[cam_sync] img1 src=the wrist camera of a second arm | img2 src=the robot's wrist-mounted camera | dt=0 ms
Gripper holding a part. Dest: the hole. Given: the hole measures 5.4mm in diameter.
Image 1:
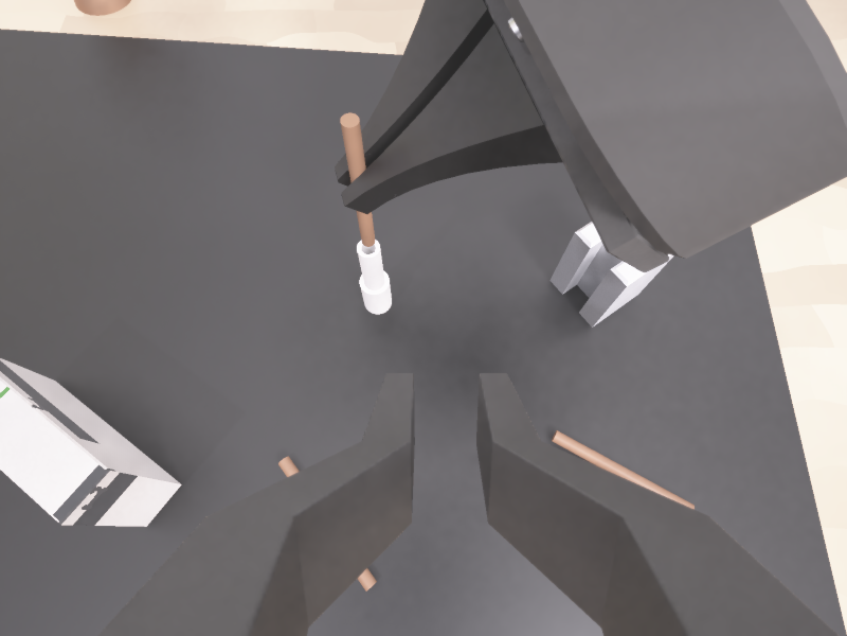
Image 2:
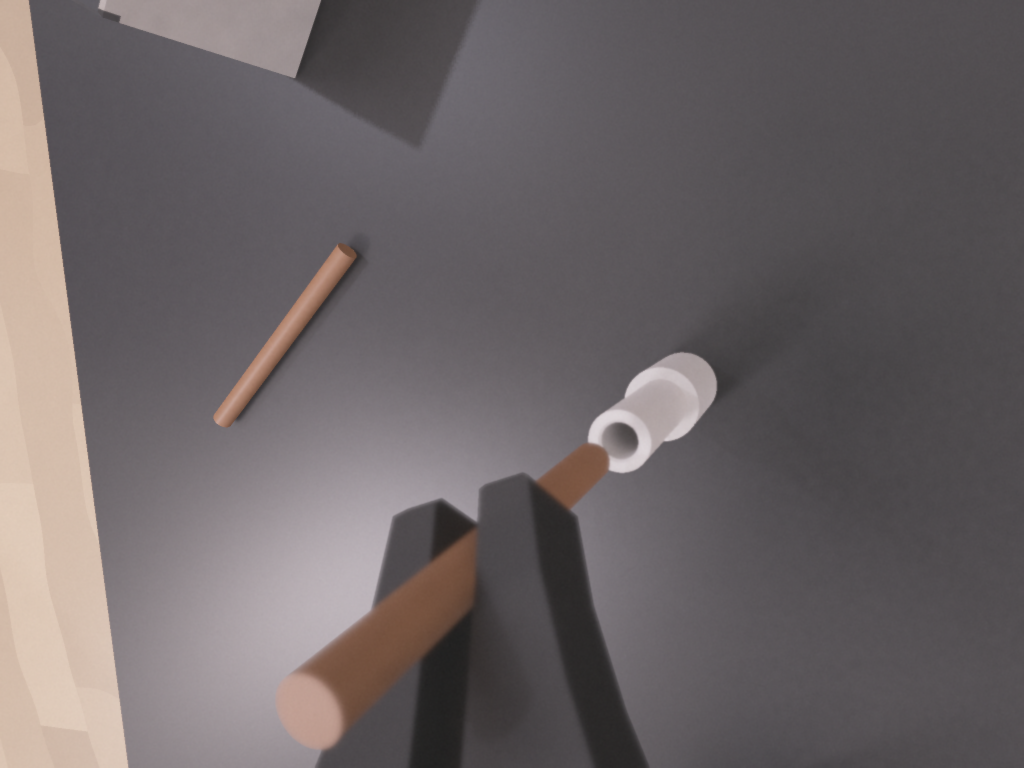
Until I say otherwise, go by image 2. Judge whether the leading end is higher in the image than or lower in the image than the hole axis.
lower
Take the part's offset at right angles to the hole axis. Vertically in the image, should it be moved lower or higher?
Higher
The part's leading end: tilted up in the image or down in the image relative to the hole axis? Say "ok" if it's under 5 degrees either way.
ok
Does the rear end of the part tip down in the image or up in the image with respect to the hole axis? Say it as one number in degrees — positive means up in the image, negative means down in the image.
-1
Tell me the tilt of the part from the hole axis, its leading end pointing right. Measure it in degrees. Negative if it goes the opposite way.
0
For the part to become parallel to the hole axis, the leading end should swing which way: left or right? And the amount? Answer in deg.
0 degrees
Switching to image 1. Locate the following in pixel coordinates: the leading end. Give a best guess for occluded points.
x=368, y=241
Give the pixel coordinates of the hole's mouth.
x=368, y=247
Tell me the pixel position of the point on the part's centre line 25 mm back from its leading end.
x=362, y=199
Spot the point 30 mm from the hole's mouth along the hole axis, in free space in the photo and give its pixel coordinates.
x=359, y=199
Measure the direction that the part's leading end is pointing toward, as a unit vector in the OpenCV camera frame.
[-0.03, 0.40, 0.91]
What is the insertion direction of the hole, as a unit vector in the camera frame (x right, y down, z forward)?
[-0.02, 0.41, 0.91]
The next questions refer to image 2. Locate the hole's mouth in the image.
x=619, y=441
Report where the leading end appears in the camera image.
x=591, y=460
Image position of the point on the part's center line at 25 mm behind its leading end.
x=518, y=525
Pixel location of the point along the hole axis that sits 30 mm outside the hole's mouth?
x=544, y=507
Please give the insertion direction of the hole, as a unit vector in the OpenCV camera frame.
[0.39, -0.15, 0.91]
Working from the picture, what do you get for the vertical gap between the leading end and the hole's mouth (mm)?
7.6
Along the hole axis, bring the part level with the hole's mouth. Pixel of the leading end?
x=607, y=447
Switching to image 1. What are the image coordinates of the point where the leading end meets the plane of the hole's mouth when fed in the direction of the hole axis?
x=370, y=251
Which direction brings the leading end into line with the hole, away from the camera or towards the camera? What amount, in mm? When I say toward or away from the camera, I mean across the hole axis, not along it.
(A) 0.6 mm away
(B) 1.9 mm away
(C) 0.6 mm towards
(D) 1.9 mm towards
B
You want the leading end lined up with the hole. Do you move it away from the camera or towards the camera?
away
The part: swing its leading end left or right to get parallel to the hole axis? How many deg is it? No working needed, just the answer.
1 degree right
